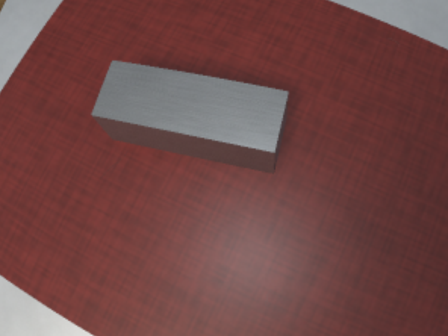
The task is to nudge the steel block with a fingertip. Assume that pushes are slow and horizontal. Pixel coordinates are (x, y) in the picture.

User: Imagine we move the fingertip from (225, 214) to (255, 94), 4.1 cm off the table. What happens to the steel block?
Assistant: It slides, and turns counterclockwise by about 30° (seen from above).
